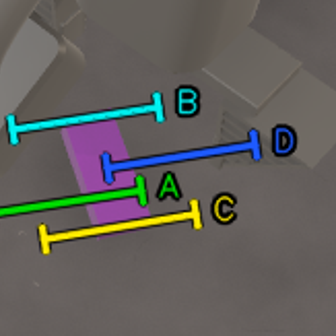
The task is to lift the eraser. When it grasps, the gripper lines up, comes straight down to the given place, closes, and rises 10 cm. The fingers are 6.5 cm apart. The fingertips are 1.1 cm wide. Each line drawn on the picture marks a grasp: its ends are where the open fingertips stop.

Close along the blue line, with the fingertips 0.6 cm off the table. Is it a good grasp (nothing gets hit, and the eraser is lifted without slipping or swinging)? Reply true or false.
false
